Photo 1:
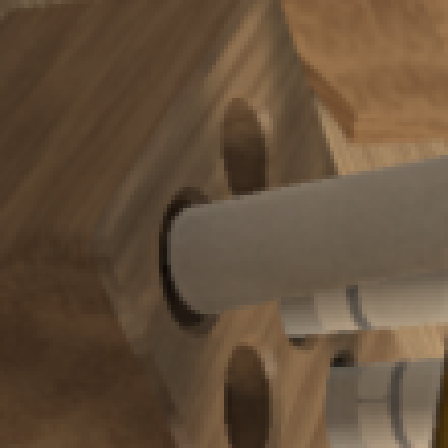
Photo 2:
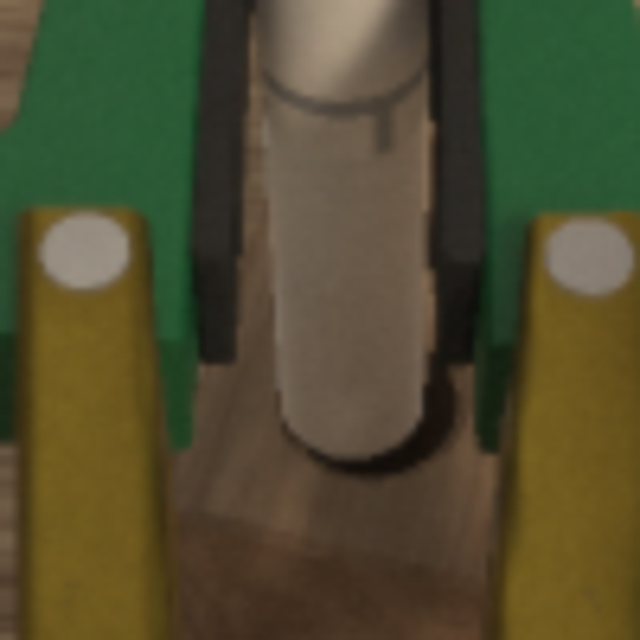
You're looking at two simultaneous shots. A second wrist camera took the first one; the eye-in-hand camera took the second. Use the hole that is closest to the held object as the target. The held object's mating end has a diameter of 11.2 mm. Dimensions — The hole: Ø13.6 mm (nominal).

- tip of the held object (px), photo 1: [191, 262]
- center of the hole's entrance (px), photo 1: [194, 261]
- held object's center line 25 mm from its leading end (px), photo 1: [424, 215]
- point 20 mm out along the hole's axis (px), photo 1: [377, 243]
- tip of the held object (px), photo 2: [352, 405]
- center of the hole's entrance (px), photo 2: [372, 395]
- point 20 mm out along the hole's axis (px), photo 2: [378, 257]
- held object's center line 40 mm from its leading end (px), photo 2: [343, 52]
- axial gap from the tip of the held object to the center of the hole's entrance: 1 mm
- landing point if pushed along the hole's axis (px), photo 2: [352, 409]
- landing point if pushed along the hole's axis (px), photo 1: [185, 262]
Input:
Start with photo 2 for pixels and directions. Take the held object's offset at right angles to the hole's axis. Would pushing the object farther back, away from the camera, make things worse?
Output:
No
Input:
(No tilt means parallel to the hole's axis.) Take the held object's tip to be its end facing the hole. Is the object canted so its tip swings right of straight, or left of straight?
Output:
Right
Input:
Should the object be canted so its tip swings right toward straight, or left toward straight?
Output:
Left
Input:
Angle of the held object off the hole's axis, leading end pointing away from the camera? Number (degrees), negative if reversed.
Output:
-5.4
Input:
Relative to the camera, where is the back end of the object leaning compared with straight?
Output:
Away from the camera
